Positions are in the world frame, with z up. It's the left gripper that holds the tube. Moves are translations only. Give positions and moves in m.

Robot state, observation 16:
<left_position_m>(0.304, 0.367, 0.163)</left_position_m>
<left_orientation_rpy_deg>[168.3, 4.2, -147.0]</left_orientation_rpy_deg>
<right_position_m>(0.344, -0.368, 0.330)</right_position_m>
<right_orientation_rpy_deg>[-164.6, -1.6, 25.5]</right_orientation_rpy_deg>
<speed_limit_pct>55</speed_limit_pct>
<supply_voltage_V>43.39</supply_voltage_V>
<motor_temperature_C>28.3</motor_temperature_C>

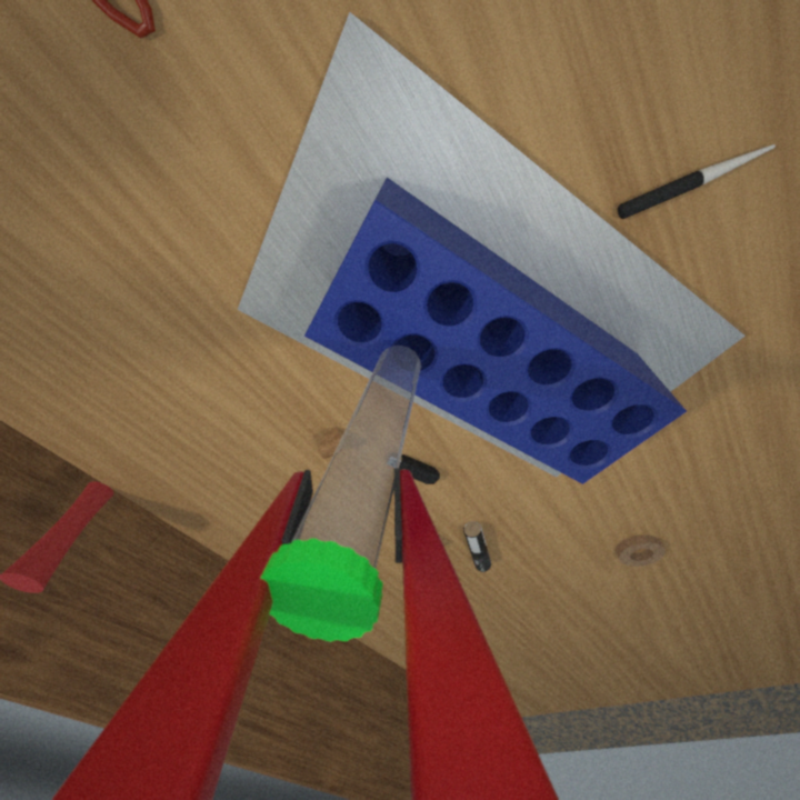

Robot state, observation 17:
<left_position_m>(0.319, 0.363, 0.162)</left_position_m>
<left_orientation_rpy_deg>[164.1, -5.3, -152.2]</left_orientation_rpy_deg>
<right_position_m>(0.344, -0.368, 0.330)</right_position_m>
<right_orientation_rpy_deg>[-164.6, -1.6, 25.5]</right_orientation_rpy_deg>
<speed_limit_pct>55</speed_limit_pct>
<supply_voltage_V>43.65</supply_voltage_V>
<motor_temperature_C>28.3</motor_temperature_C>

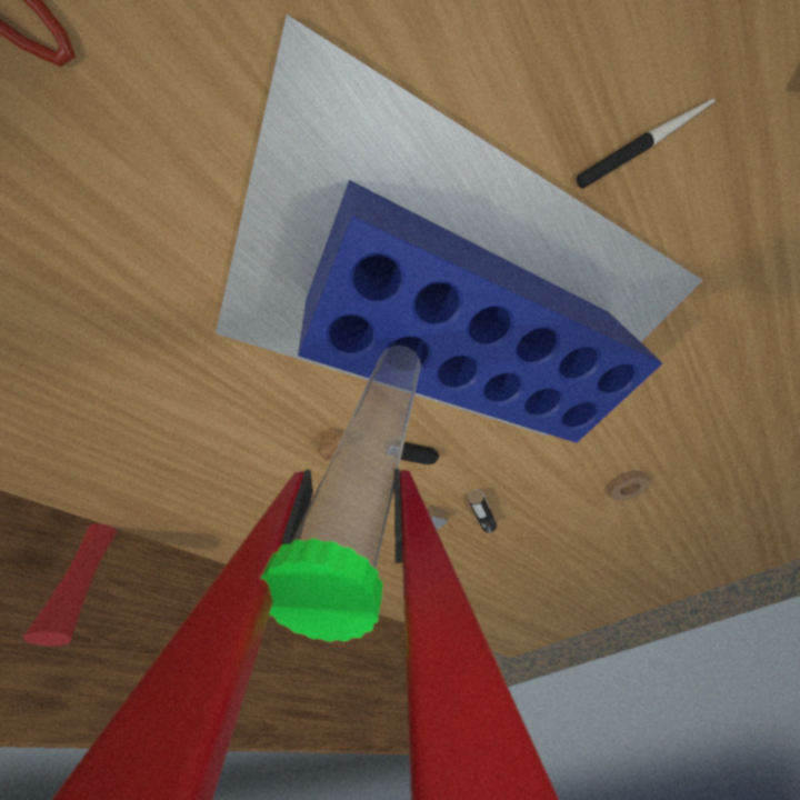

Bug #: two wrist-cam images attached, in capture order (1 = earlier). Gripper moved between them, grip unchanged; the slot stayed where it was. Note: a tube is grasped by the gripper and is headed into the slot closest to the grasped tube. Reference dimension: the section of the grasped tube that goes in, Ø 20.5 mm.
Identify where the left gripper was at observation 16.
(0.304, 0.367, 0.163)
